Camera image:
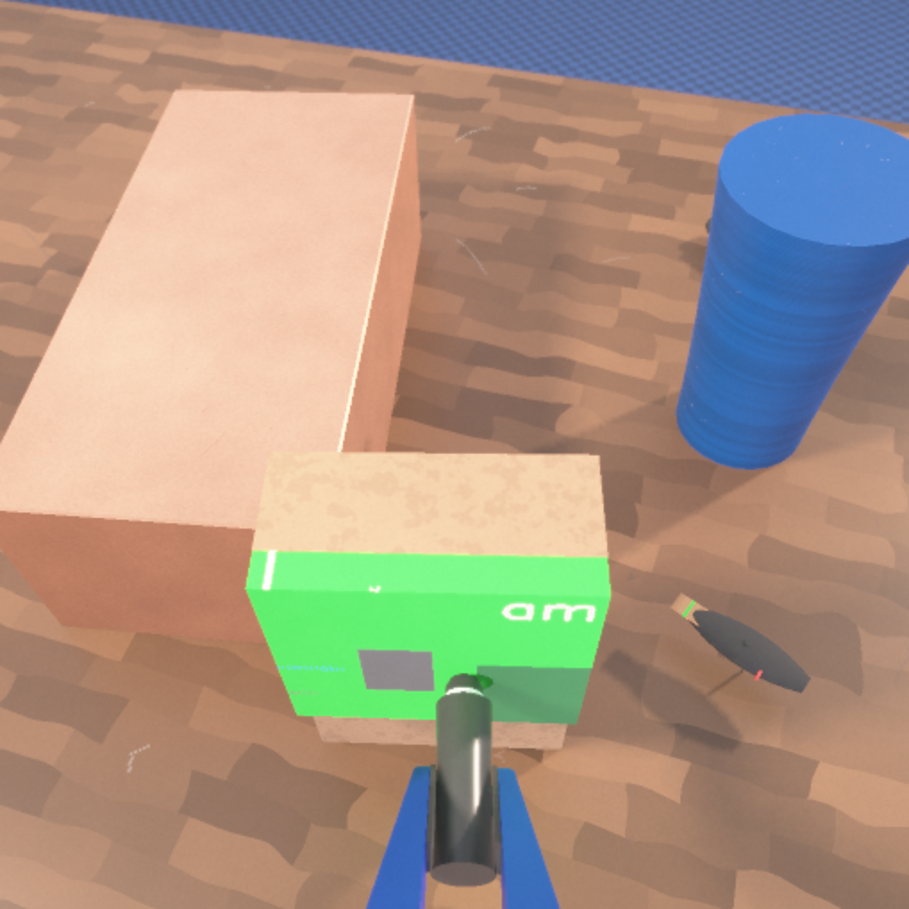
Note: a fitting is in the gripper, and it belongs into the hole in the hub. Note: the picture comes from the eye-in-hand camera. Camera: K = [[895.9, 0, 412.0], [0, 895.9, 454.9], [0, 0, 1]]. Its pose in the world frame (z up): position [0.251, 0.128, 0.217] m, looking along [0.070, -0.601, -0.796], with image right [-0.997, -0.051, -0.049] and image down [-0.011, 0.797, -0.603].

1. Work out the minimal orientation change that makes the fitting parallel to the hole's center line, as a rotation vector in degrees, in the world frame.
[-8, 0, -1]
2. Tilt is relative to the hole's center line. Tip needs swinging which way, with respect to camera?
Toward the camera.
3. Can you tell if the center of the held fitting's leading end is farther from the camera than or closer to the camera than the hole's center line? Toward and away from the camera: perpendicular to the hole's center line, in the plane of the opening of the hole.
Closer
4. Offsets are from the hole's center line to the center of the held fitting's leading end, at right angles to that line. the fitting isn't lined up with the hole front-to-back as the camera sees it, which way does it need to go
back, away from the camera
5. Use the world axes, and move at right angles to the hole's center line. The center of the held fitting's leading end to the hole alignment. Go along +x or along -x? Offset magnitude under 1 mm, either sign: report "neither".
-x
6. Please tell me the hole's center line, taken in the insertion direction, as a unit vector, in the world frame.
[0.00, -1.00, 0.00]
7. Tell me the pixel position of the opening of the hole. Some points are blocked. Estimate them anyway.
(473, 682)
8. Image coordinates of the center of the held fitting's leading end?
(464, 681)
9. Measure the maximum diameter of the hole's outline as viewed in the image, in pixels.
40 px
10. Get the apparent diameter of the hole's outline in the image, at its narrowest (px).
16 px
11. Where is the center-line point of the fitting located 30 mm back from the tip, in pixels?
(463, 843)
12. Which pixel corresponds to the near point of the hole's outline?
(473, 673)
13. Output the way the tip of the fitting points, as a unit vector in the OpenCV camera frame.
[0.04, -0.71, 0.70]
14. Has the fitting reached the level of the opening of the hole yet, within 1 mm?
Yes
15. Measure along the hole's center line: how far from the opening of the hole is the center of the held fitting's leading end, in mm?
0.6 mm
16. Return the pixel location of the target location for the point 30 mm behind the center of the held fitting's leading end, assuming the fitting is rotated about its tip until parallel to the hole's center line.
(461, 851)
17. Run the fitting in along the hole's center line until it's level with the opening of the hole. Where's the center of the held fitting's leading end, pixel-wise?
(464, 678)
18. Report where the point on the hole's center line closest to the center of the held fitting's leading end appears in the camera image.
(473, 684)
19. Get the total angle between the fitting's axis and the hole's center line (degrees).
8 deg
